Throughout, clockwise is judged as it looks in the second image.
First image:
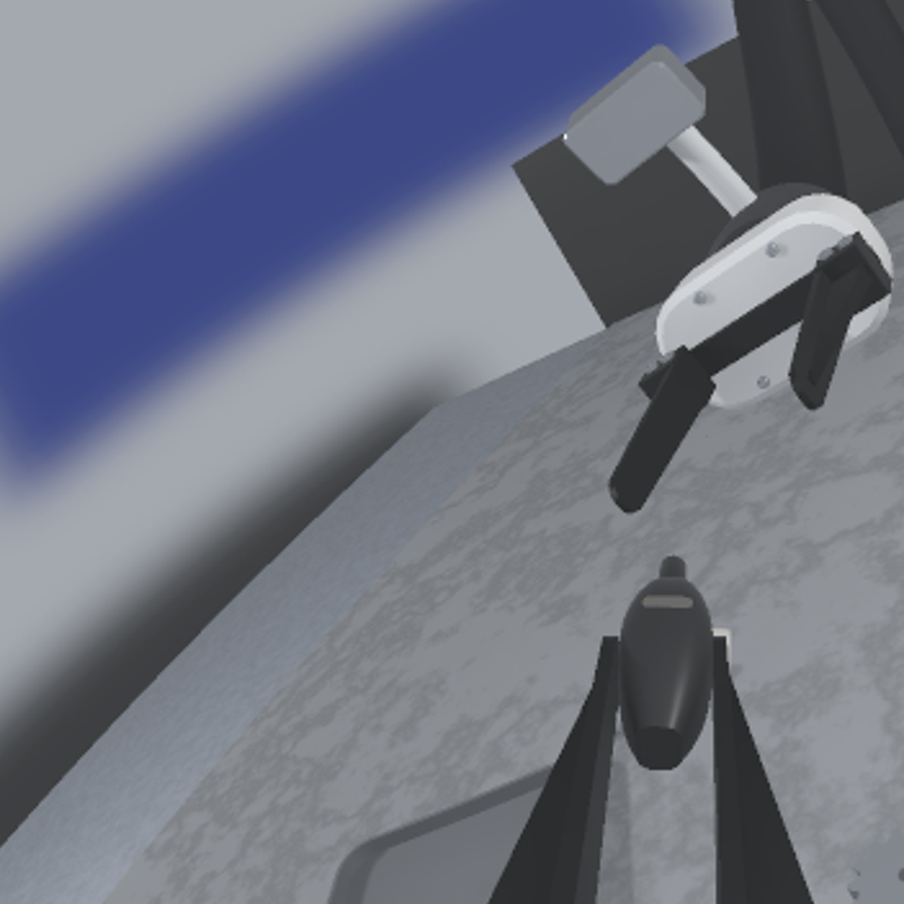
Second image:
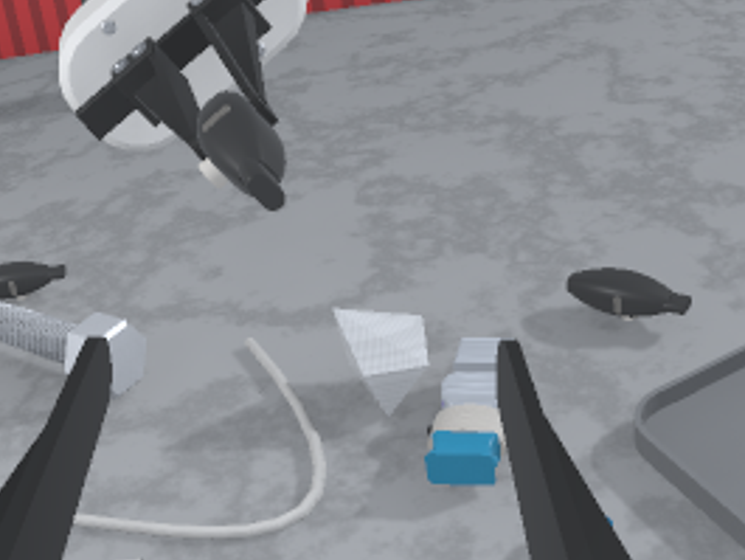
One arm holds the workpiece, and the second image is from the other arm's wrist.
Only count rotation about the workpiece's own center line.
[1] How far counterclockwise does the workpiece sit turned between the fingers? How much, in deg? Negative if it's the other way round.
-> 1.7

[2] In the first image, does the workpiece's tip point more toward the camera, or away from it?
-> away
